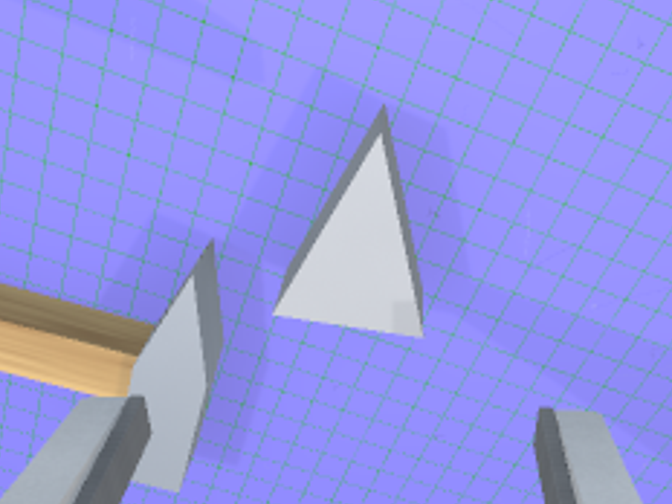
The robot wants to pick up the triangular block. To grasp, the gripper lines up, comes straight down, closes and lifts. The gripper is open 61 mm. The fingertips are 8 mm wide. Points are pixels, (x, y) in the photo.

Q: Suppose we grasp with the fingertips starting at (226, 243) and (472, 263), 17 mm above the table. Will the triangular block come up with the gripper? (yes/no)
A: yes
